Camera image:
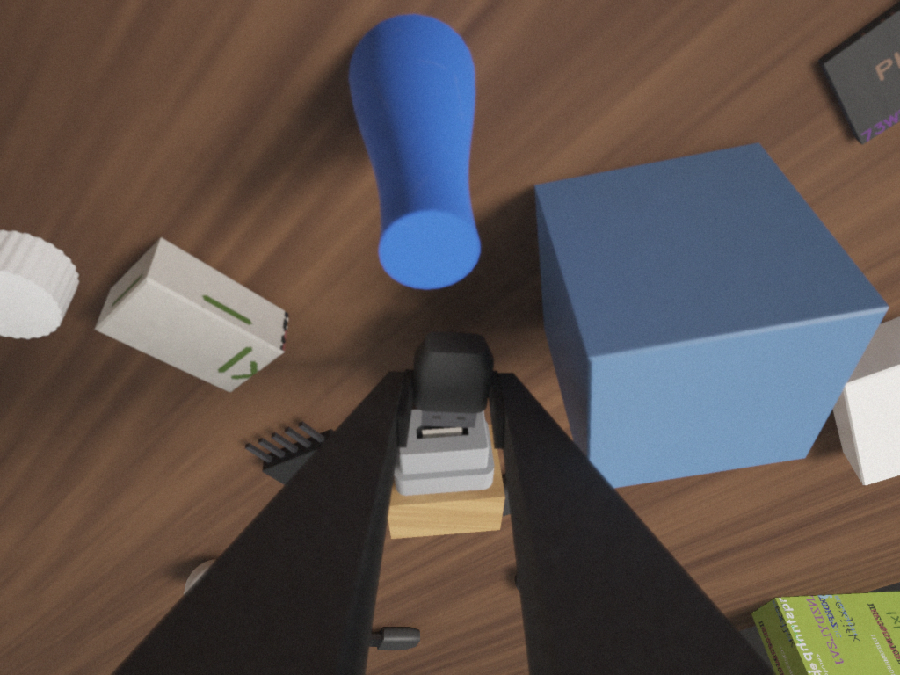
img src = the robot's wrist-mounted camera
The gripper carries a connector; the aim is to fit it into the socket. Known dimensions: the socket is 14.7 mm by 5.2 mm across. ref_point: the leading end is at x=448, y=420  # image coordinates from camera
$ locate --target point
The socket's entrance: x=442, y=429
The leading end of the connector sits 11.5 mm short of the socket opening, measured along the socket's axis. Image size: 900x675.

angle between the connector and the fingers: 63 degrees
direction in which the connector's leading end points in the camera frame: [-0.06, 0.67, 0.74]
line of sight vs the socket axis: 33 degrees
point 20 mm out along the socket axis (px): x=441, y=386
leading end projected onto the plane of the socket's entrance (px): x=448, y=443

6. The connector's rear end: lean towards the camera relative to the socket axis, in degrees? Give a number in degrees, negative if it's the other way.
-1

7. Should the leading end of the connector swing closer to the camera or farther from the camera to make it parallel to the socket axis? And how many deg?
farther, 1 degree

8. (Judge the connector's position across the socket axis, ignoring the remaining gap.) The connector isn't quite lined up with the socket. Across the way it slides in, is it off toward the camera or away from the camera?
toward

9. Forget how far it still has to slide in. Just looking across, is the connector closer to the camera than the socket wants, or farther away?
closer

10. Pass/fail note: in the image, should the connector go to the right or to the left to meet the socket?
To the left

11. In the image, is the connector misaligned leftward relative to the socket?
No

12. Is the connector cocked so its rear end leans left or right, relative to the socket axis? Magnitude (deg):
right, 3 degrees

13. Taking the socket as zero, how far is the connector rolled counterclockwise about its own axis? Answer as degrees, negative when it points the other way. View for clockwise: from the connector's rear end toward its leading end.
-6
